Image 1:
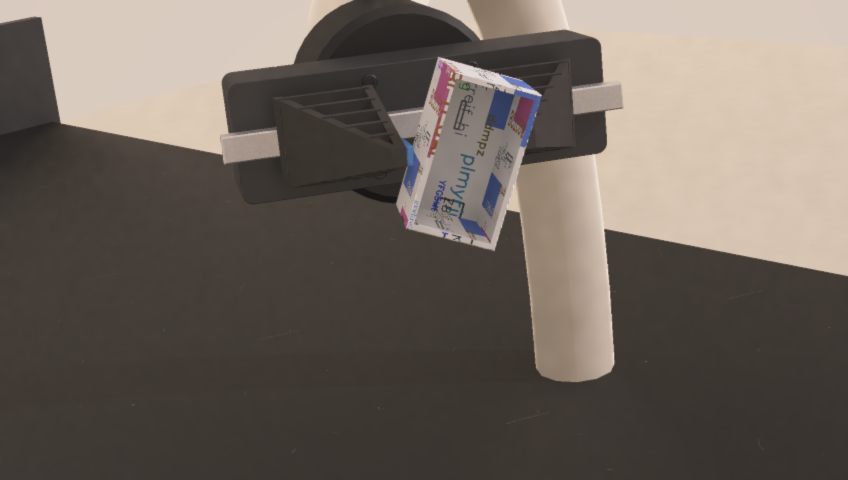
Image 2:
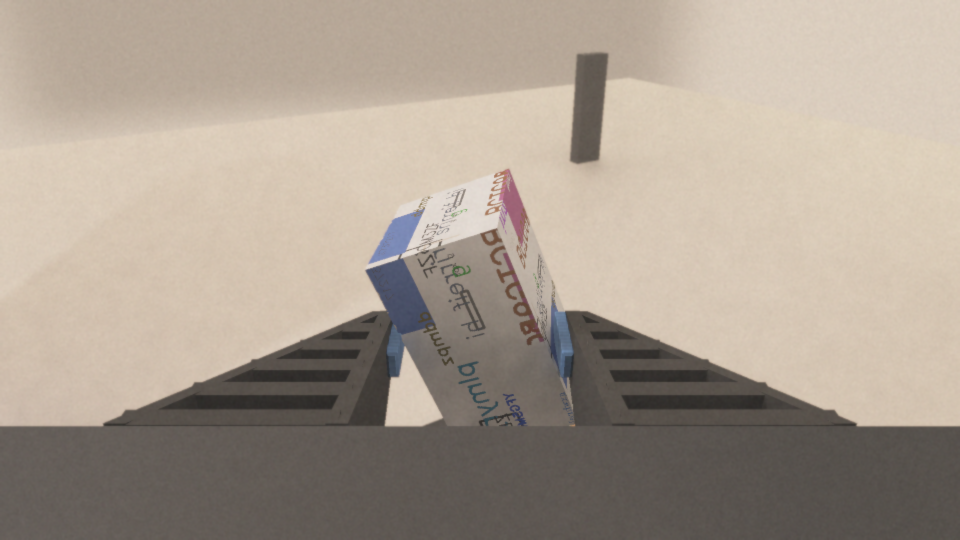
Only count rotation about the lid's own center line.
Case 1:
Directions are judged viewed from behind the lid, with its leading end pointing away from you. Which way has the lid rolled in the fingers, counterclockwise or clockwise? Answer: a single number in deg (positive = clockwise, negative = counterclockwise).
-22
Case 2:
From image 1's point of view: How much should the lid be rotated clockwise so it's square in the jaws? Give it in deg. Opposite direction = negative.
-22
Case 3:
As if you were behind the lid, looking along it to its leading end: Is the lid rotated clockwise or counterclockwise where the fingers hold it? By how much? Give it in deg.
Counterclockwise, 22 degrees
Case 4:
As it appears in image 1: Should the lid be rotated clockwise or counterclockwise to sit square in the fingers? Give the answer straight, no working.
Counterclockwise
